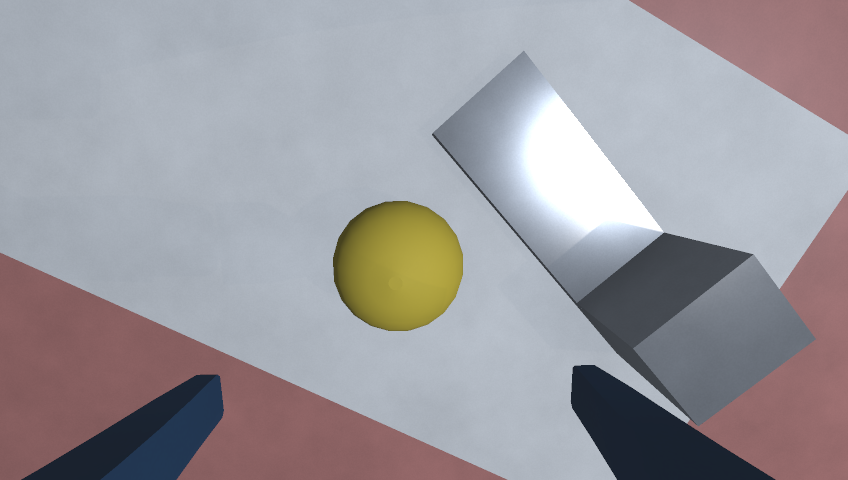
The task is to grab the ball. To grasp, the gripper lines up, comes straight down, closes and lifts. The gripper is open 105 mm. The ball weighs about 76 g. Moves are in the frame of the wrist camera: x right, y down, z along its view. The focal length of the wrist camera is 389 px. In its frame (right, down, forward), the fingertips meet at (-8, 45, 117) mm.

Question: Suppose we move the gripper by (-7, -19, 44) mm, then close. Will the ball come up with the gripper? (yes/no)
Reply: no

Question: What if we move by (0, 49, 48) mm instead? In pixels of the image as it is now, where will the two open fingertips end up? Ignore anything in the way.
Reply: (281, 464) and (528, 456)

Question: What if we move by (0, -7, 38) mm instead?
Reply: (272, 338) and (535, 332)
